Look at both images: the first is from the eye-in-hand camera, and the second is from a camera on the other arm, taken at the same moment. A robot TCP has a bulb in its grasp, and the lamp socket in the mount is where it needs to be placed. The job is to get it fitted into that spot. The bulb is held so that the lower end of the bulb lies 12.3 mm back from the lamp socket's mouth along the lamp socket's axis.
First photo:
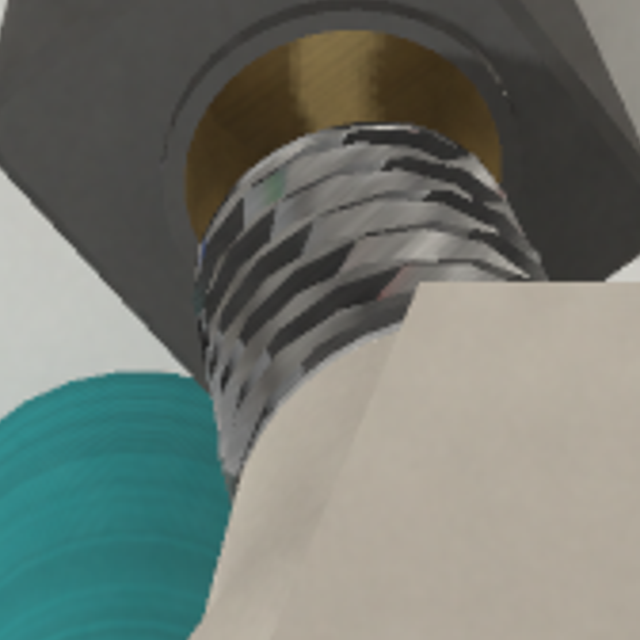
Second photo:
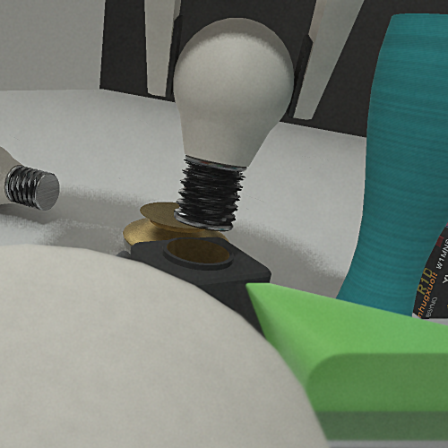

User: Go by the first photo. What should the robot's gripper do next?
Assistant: Swing the bulb's rear end 6° to the left and 4° nearer to the camera, pivoting on its leading end. Then push it straight in.
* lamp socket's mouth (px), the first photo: [344, 176]
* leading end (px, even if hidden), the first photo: [354, 259]
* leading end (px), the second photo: [203, 223]
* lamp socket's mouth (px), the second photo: [198, 250]
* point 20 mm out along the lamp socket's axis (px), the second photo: [205, 204]
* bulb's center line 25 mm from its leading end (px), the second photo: [216, 162]
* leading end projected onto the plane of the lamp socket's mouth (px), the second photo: [198, 250]
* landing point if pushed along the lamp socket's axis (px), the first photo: [342, 179]
